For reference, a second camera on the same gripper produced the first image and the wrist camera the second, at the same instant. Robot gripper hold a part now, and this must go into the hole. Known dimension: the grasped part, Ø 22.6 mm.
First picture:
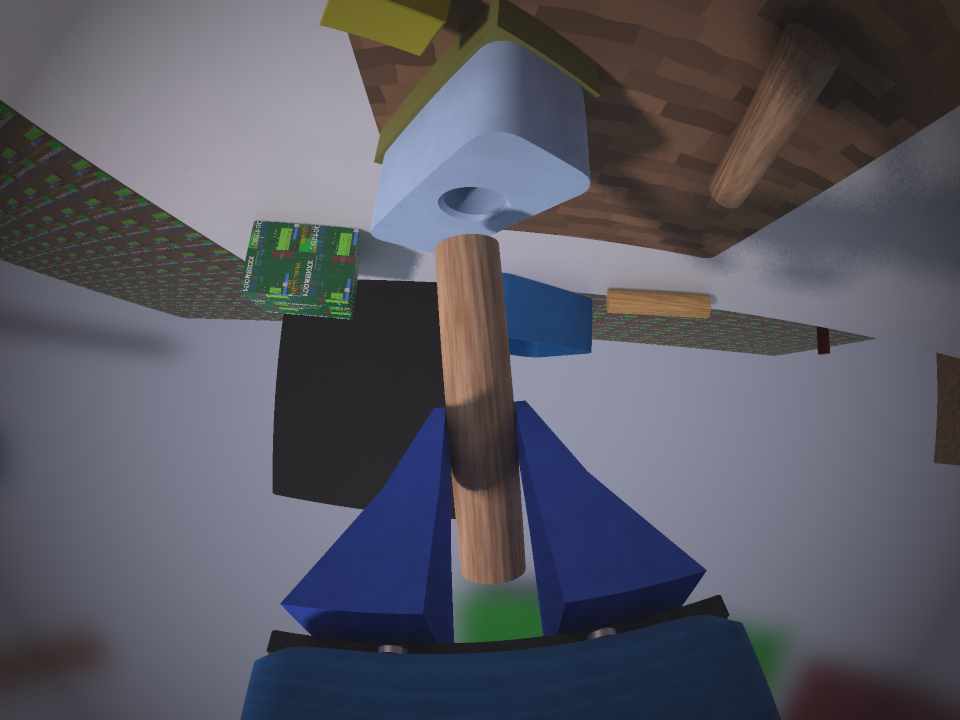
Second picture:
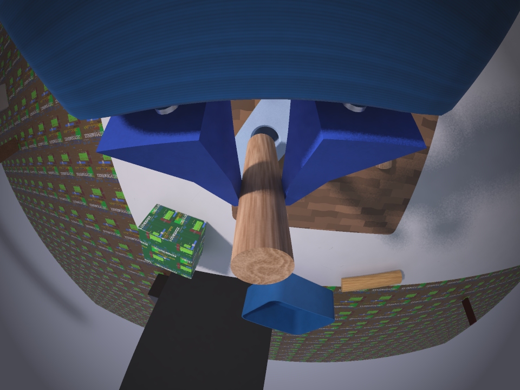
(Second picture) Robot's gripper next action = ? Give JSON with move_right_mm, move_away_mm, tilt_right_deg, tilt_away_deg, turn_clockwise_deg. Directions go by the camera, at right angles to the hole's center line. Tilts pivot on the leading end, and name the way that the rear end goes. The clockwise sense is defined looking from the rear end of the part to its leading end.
{"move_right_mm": 1.2, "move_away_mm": -1.0, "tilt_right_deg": -8, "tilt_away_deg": 3, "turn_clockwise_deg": 0}
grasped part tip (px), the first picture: [467, 247]
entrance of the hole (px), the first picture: [474, 205]
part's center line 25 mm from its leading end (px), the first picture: [472, 315]
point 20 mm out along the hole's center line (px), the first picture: [470, 255]
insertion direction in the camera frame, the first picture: [0.06, -0.99, 0.09]
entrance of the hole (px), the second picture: [265, 139]
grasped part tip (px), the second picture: [261, 146]
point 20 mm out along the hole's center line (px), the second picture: [262, 147]
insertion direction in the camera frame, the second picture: [0.15, -0.56, 0.82]
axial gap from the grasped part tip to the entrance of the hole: 16.7 mm
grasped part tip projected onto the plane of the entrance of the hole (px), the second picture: [263, 140]
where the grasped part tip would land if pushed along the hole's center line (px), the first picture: [470, 205]

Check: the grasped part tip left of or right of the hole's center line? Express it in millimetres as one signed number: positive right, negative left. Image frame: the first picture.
-1.5
